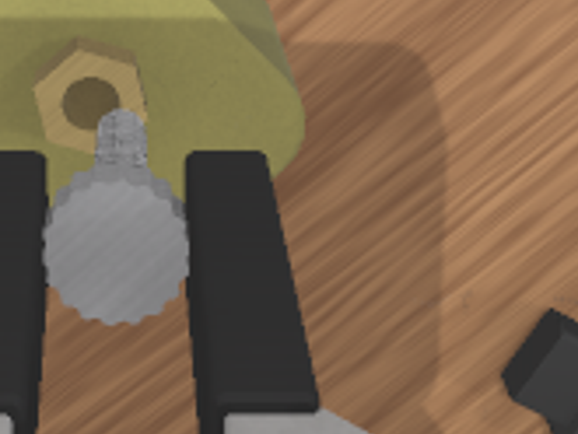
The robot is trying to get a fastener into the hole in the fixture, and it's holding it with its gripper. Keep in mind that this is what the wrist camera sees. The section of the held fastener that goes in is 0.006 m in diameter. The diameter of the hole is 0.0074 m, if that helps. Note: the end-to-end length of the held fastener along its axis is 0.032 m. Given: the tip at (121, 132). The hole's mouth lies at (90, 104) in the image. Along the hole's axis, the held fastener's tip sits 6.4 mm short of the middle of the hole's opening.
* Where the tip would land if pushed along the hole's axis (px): (120, 106)
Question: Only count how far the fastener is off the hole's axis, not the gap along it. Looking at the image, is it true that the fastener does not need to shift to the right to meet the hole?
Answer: Yes
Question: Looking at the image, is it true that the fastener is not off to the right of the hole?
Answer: No
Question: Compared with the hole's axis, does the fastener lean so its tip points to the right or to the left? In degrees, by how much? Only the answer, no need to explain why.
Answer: 2 deg right
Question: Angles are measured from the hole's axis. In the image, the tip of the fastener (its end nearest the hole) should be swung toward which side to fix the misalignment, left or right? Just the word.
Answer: left
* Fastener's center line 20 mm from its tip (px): (118, 201)
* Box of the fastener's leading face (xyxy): [97, 108, 145, 155]
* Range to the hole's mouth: 16.4 cm
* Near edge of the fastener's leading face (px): (121, 108)
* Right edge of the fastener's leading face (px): (145, 131)
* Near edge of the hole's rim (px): (90, 77)
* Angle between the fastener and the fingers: 10 deg
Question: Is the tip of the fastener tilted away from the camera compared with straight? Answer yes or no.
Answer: yes
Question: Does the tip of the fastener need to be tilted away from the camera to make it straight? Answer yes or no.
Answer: no
